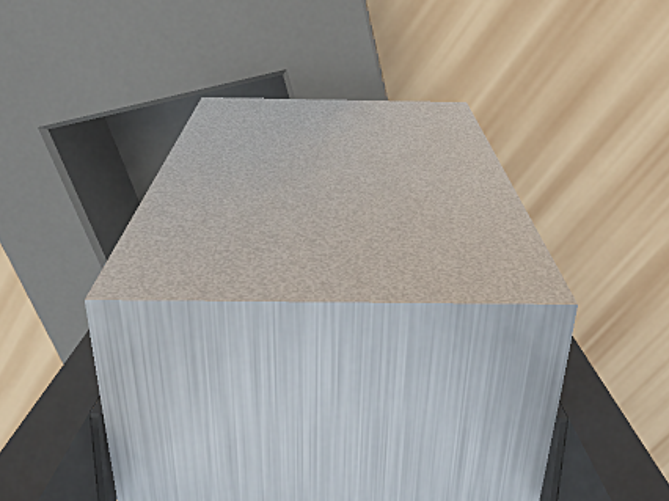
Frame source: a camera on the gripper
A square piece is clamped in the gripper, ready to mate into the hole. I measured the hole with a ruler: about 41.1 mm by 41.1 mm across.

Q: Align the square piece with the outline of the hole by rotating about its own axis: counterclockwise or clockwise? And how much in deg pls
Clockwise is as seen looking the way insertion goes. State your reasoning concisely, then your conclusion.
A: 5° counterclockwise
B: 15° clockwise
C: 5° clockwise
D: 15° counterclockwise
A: Across its leading end, its midline runs from (210, 215) to (454, 218)
Matched to the hole, that would run from (215, 242) to (453, 191)
So it's rolled about 15° clockwise
Answer: D
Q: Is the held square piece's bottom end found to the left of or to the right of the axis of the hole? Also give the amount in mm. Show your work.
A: Leading end at (333, 217), hole at (201, 212)
Gap along the axis ≈ 7.0 mm
Pushed straight in, it lands at (333, 198)
Its miss has a component of 125.8 px right
Scale that way ≈ 5.69 px/mm
Offset = 125.8 / 5.69 = 22.1 mm
Answer: 22.1 mm right
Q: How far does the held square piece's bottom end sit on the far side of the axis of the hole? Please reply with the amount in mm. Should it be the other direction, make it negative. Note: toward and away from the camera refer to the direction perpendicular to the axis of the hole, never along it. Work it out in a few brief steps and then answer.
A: Leading end at (333, 217), hole at (201, 212)
Gap along the axis ≈ 7.0 mm
Pushed straight in, it lands at (333, 198)
Its miss has a component of 40.8 px to the near side
Scale that way ≈ 5.03 px/mm
Offset = 40.8 / 5.03 = 8.1 mm
Answer: -8.1
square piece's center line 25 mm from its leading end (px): (332, 303)
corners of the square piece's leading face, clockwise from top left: (201, 97), (466, 102), (444, 319), (216, 317)
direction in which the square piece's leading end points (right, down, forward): [-0.02, -0.42, 0.91]
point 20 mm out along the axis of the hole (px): (177, 272)
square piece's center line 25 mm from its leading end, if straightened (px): (330, 303)
